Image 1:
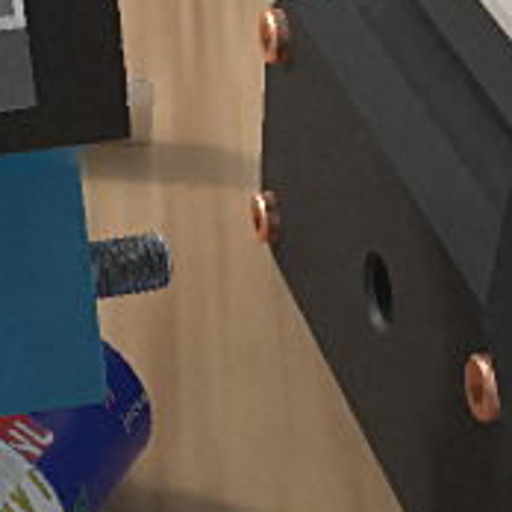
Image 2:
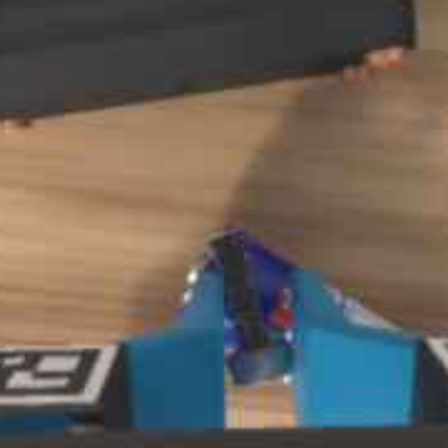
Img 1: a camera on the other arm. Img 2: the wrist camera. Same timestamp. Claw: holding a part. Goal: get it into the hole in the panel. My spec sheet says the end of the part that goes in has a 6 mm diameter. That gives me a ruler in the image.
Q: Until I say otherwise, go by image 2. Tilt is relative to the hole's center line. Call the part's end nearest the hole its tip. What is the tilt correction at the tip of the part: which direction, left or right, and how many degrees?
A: Right, 9°
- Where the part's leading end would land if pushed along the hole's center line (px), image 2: (197, 81)
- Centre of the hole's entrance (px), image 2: (198, 86)
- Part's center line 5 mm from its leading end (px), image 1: (114, 267)
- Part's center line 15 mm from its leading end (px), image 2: (247, 318)
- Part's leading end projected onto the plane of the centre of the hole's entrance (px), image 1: (385, 227)
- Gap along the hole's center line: 23.9 mm
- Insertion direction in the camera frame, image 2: [-0.14, -0.95, -0.28]
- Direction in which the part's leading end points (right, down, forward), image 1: [0.92, -0.17, 0.36]
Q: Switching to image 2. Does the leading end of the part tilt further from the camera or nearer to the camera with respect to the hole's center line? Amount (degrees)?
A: 6° further
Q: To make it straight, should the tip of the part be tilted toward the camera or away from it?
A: The tip should be tilted 6° toward the camera.
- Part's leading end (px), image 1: (160, 260)
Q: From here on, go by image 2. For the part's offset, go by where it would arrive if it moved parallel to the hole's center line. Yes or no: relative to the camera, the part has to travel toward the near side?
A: No
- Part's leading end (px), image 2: (220, 233)
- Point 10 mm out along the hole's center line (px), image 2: (207, 147)
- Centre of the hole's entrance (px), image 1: (377, 292)
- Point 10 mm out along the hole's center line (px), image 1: (287, 306)
